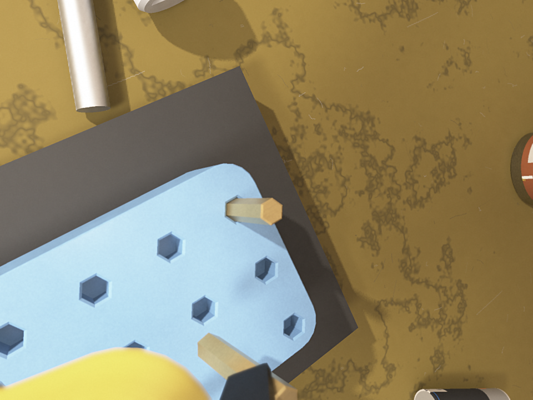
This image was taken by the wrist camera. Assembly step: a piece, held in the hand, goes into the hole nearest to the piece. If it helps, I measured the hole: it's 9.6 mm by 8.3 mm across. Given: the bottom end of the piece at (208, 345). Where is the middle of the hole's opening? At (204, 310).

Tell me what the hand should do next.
Tilt the piece's rear end 9° to the left and 4° toward the top of the picture, pivoting on its leading end. Turn it 5° clockwise, as seen from its rear end. Move the piece 6.4 mm to the right and 4.9 mm toward the top of the picture. Then slide it straight in.
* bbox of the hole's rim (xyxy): [193, 298, 215, 322]
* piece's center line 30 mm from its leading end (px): (260, 385)
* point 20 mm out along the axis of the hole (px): (223, 324)
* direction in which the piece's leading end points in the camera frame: [-0.56, -0.06, 0.83]
